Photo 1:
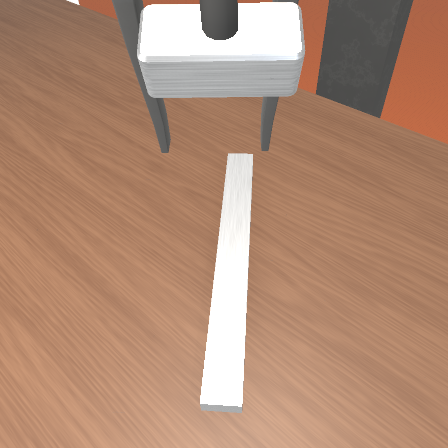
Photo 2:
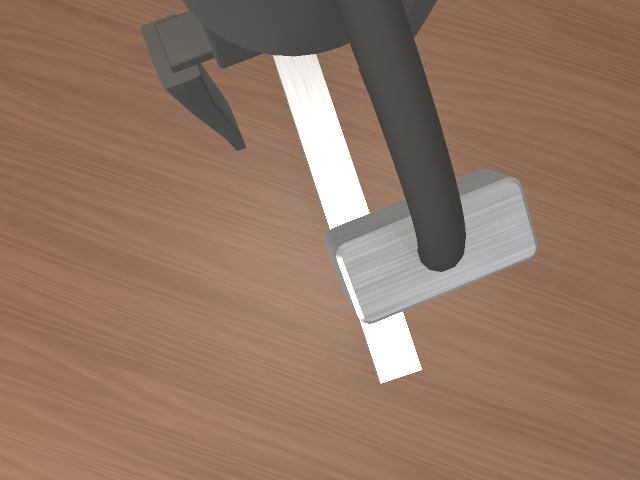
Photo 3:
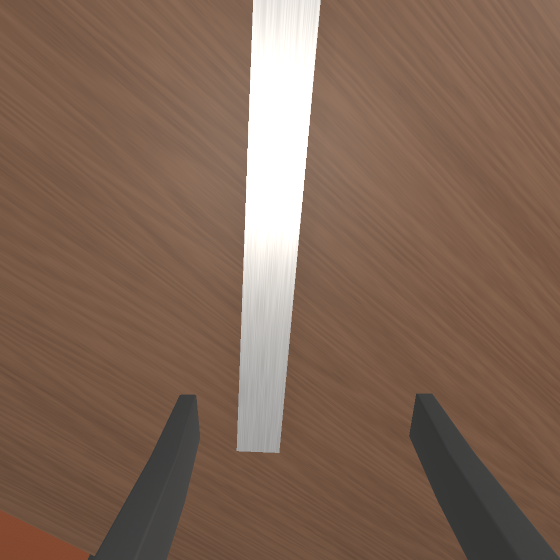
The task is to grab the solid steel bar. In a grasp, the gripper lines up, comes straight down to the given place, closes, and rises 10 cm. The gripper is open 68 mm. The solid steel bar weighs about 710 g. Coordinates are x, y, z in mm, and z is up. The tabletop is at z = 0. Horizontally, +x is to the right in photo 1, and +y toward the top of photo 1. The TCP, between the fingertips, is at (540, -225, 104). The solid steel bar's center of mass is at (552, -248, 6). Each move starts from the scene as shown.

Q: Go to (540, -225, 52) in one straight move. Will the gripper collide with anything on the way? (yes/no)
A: no

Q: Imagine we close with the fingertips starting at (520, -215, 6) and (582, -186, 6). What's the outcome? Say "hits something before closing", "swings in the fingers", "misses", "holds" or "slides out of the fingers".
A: swings in the fingers

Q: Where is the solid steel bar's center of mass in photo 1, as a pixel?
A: (233, 251)

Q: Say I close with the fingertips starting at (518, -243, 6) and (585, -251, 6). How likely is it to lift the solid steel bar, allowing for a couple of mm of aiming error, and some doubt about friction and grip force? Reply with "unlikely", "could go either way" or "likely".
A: likely

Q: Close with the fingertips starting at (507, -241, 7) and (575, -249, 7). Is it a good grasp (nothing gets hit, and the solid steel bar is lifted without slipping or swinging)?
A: Yes

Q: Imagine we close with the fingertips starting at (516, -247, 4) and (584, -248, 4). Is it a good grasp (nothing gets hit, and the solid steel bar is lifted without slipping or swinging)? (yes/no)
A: yes
